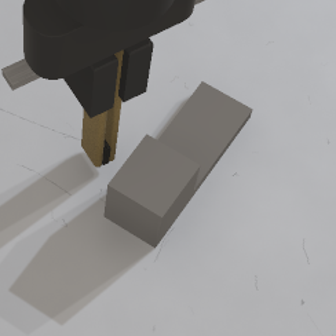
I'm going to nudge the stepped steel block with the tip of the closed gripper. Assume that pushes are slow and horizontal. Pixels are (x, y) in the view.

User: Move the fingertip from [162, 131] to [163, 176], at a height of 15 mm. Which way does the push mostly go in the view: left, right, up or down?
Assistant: down

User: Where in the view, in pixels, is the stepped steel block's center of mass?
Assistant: [164, 176]

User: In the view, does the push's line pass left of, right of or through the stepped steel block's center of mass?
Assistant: Through it

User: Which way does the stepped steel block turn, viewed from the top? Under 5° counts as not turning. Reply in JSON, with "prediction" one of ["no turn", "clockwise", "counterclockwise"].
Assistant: {"prediction": "no turn"}
